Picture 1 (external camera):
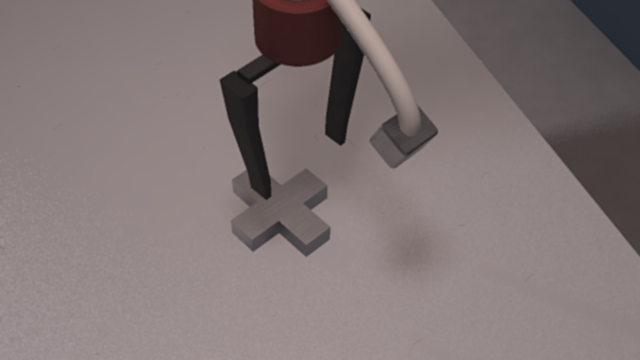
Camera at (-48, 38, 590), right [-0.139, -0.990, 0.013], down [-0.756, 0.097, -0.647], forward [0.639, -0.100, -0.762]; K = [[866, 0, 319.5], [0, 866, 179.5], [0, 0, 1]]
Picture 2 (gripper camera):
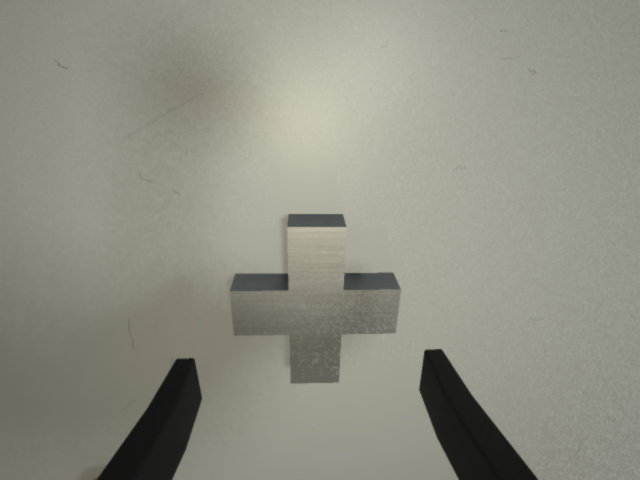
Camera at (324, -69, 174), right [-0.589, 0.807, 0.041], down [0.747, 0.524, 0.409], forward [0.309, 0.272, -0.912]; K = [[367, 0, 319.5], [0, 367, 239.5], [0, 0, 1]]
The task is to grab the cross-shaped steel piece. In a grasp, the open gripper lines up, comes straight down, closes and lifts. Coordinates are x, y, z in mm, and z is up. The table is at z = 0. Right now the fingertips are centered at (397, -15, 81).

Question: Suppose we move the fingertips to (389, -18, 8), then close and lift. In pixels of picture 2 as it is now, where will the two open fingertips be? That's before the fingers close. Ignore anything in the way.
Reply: (237, 256) and (384, 252)

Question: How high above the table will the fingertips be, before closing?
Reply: 8 mm

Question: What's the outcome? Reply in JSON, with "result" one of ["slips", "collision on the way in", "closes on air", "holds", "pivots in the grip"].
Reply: {"result": "holds"}
